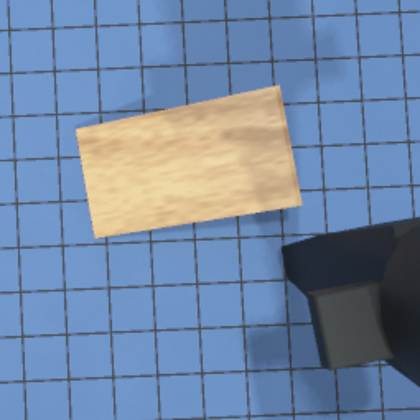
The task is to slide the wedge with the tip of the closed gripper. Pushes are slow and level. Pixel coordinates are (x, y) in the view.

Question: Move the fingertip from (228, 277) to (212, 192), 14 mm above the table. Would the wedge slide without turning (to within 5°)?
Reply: Yes

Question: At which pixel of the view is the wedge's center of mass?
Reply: (205, 161)
